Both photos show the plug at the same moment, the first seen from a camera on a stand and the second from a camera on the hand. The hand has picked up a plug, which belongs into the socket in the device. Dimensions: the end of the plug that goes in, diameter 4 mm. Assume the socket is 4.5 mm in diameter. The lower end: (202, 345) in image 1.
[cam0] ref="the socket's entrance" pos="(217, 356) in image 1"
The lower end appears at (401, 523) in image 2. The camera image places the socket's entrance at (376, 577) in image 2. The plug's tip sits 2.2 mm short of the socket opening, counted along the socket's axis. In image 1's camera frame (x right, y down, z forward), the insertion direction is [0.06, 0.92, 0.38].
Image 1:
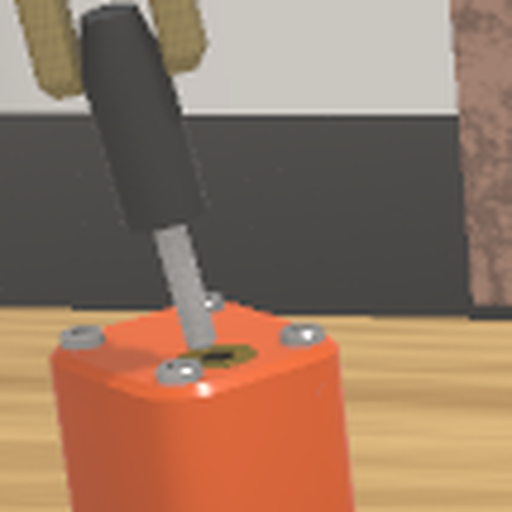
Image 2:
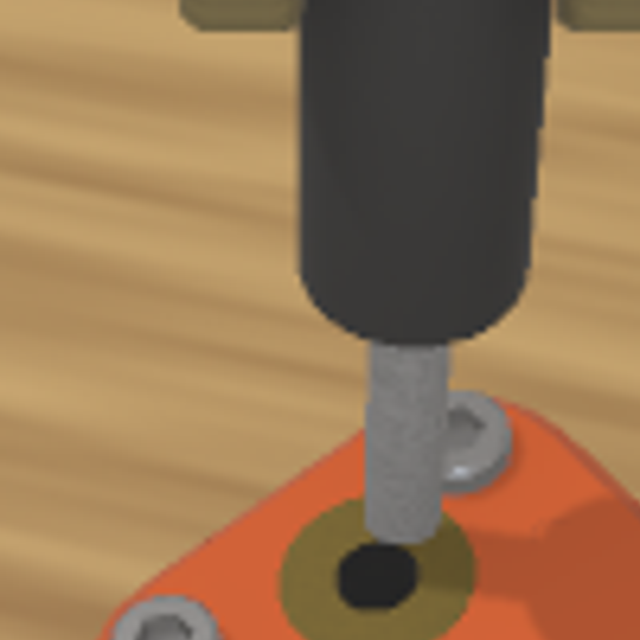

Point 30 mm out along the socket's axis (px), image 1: (189, 128)
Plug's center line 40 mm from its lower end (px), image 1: (118, 46)
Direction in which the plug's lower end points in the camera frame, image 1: [0.18, 0.87, 0.46]
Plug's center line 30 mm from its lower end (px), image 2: (423, 53)
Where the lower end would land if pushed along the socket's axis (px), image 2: (406, 547)
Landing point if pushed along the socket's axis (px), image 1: (204, 361)
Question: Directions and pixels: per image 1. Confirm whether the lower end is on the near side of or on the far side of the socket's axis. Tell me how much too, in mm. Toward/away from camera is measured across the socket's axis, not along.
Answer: Near side, 2 mm
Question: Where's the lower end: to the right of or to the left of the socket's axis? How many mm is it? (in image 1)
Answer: Left, 2 mm
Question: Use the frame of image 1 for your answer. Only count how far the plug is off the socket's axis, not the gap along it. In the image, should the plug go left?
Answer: No
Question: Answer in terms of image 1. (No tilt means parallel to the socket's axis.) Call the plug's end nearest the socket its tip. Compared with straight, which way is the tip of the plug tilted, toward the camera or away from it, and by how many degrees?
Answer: Away from the camera, 4°
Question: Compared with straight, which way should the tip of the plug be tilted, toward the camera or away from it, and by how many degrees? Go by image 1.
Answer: Toward the camera, 4°
